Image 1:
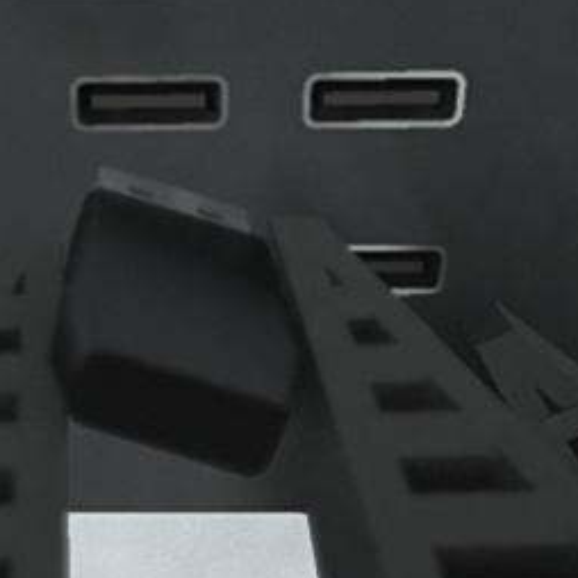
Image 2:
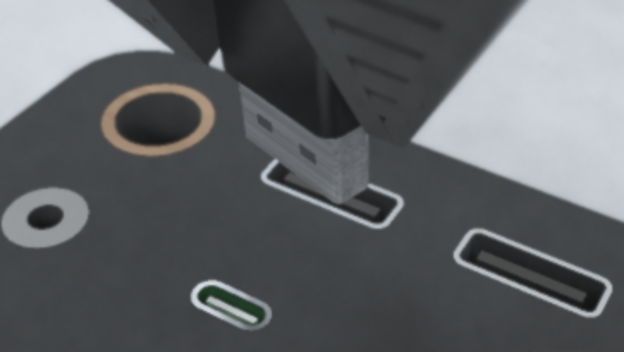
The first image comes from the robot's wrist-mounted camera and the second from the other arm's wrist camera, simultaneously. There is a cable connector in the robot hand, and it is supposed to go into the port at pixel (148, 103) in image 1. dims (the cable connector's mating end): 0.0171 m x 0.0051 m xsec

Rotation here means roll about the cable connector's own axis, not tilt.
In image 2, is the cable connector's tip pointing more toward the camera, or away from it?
away
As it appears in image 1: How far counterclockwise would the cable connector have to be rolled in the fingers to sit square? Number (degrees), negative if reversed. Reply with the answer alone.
+18
